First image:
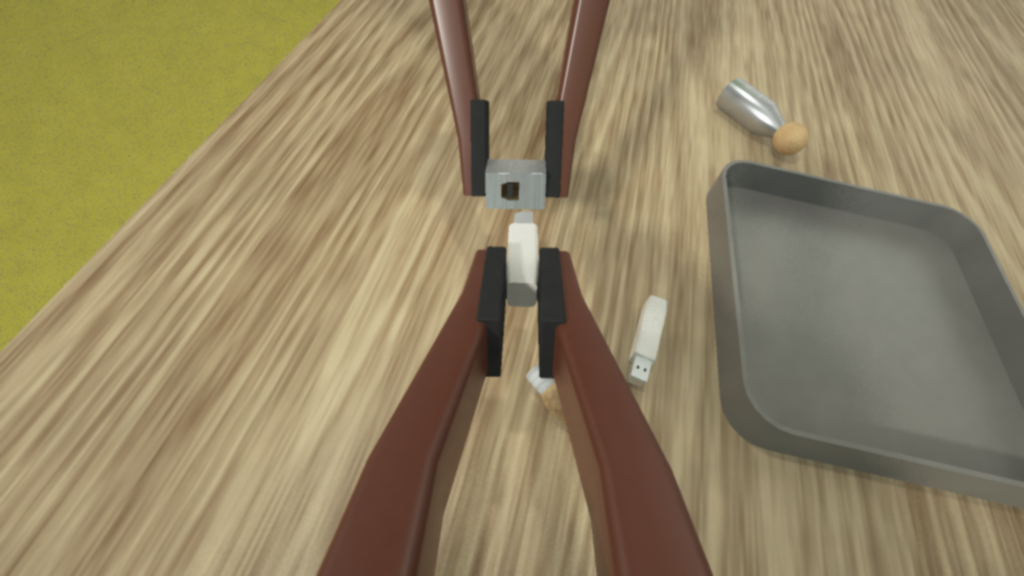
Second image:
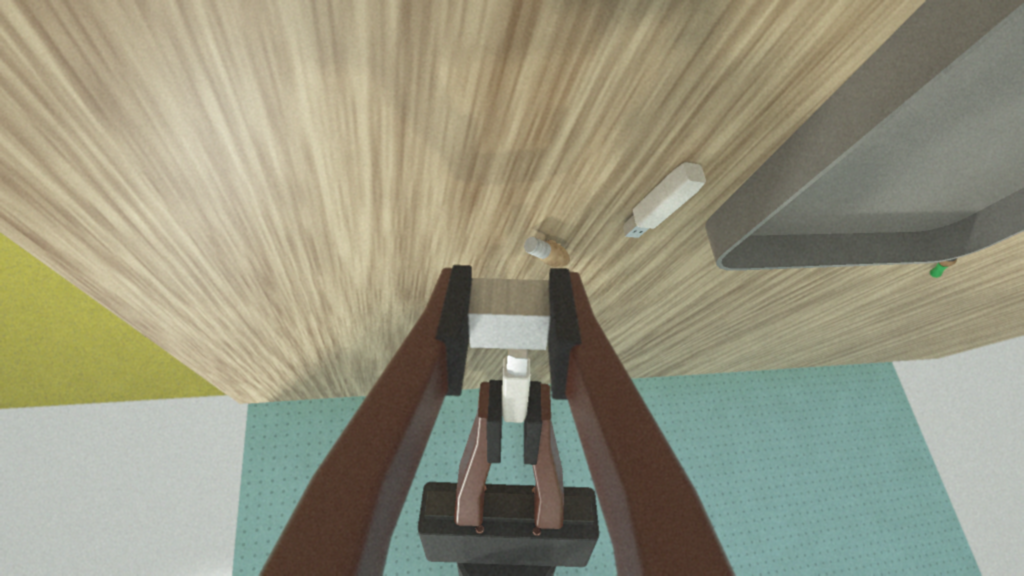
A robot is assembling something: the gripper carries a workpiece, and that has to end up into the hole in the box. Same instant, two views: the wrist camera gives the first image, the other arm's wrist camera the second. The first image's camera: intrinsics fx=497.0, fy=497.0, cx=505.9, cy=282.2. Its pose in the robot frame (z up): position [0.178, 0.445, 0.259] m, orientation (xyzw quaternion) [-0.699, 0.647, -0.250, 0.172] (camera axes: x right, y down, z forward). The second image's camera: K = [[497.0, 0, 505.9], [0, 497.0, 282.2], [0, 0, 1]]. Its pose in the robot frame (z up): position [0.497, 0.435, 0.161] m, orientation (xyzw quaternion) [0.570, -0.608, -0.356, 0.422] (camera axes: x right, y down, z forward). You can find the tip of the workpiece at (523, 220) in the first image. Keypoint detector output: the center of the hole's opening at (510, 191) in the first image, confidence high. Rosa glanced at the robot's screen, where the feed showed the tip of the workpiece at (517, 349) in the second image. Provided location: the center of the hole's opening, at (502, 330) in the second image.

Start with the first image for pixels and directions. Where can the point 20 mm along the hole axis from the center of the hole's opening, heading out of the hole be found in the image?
(508, 211)
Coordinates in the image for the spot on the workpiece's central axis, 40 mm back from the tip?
(522, 277)
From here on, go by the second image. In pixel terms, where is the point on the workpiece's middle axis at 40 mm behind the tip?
(514, 401)
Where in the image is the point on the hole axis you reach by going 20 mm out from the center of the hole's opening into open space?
(501, 364)
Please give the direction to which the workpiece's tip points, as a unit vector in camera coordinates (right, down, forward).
[0.02, -0.67, -0.74]
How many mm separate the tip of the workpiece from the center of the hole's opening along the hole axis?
17 mm
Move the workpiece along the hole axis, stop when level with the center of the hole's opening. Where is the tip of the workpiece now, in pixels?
(519, 319)
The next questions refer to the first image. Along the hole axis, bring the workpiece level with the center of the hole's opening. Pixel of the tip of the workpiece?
(523, 202)
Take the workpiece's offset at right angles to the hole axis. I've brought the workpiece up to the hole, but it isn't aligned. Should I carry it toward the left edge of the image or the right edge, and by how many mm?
The left edge, 6 mm
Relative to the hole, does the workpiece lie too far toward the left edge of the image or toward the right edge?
It lies too far toward the right edge.
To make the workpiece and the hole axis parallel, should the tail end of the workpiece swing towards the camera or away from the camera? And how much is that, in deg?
Towards, 3 degrees
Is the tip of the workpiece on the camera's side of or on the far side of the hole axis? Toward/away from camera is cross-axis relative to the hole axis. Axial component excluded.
Far side
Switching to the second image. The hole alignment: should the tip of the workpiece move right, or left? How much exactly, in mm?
Left, 6 mm
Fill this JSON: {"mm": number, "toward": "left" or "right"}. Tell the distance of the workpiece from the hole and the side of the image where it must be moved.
{"mm": 6, "toward": "left"}
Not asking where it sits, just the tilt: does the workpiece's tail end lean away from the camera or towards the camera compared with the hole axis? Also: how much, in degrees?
Away, 3 degrees
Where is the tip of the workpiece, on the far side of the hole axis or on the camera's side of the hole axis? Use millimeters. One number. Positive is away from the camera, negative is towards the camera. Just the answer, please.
+5
